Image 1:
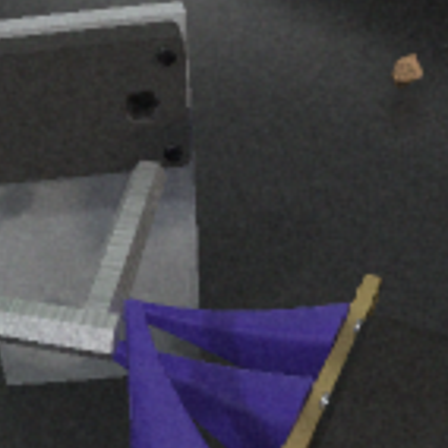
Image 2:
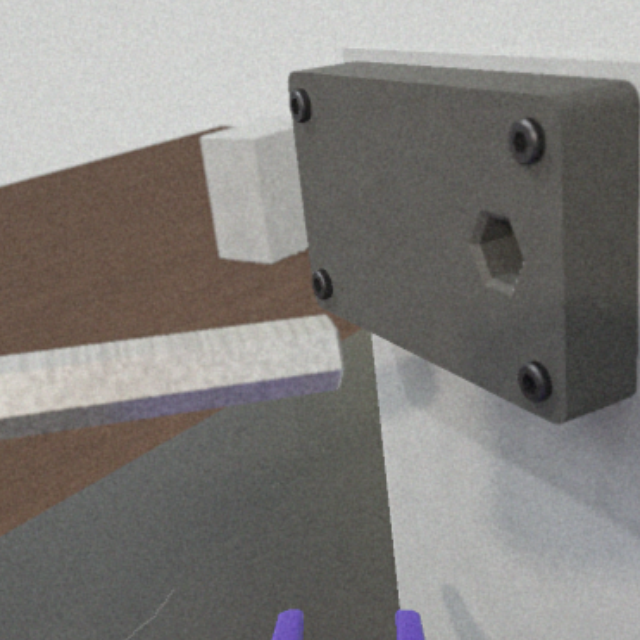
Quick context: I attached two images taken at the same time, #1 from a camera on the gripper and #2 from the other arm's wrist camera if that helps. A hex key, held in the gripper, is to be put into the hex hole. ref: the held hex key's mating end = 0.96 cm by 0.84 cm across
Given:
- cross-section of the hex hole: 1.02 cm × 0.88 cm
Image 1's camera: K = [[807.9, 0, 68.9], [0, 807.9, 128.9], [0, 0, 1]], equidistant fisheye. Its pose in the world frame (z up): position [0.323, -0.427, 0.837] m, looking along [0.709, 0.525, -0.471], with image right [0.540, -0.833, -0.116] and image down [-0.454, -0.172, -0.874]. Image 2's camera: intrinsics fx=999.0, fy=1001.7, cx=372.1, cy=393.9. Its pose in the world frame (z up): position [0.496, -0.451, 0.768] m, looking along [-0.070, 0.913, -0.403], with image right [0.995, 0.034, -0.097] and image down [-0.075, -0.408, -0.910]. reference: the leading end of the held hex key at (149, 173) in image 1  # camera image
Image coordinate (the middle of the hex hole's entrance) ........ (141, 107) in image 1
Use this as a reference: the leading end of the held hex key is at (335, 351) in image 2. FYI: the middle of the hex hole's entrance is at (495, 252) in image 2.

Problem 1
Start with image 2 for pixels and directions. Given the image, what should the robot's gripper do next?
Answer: Swing the hex key's rear end 8° toward the bottom of the picture and 12° to the near side, pivoting on its tip. Turn it 6° counterclockwise, as seen from its rear end. Shift the hex key 6.6 mm toward the top of the picture and 2.9 mm to the near side. Then guide it straight in.
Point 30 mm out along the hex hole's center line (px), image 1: (149, 159)
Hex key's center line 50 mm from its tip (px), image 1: (110, 283)
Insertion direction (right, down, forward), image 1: [0.00, -0.47, 0.88]
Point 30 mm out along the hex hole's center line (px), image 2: (299, 307)
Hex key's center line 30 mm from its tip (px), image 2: (94, 385)
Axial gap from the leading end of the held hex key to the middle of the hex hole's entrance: 25.7 mm
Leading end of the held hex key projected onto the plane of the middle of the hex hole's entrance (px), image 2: (497, 302)
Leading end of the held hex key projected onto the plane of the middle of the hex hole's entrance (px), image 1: (142, 128)
